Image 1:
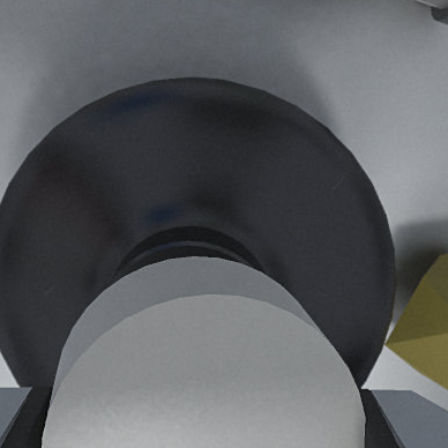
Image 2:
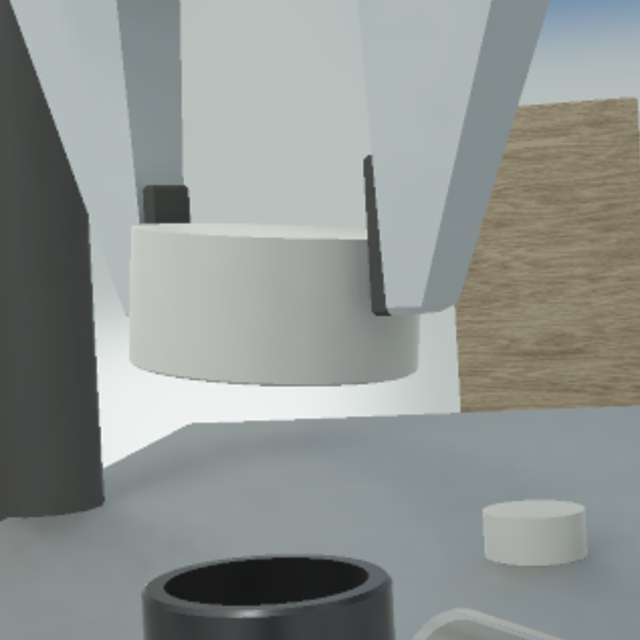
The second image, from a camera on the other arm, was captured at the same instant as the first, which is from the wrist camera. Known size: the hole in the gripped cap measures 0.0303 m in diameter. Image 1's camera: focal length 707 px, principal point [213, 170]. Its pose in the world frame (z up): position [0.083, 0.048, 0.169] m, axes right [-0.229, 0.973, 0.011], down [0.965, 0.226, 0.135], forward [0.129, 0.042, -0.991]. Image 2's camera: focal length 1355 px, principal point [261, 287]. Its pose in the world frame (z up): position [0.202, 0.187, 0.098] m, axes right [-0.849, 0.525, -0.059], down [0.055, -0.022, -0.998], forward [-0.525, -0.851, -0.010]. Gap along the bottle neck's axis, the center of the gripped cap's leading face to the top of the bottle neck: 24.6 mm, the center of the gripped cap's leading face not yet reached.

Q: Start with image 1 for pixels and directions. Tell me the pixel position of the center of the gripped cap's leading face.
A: [193, 388]
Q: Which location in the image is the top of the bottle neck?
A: [188, 331]
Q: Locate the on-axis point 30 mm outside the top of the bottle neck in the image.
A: [182, 425]
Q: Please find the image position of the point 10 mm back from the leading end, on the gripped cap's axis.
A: [202, 427]
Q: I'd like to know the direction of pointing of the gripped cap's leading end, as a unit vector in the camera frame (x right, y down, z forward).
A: [-0.13, -0.13, 0.98]
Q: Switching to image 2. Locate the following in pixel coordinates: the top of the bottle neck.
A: [266, 579]
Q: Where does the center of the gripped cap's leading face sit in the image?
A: [273, 363]
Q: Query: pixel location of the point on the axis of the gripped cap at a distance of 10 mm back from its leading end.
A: [276, 276]
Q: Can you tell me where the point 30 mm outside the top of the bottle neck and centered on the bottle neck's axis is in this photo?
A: [250, 317]
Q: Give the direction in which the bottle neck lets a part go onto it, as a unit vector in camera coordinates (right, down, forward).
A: [0.06, 1.00, 0.01]
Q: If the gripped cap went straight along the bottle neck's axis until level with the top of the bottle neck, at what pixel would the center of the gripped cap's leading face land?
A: [286, 577]
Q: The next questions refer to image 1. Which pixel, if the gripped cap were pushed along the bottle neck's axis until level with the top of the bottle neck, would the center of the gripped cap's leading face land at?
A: [196, 318]
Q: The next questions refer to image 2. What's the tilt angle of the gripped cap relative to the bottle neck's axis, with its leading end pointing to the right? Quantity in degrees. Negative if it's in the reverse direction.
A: -5
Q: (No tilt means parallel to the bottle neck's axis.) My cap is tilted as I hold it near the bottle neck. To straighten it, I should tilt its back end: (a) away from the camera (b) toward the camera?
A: a
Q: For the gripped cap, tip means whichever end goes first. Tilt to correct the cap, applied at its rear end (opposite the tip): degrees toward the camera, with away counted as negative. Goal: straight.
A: -4°
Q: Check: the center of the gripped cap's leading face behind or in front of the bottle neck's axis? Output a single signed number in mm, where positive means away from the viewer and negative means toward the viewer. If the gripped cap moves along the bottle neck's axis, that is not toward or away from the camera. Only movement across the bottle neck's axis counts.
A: 1
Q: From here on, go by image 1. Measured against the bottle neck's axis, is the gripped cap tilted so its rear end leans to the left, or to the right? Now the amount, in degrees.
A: 7° right
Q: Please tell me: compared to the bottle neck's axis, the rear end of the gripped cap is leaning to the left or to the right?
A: Right
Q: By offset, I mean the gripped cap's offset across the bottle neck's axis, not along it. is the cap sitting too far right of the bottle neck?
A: yes
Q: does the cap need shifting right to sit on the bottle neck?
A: no
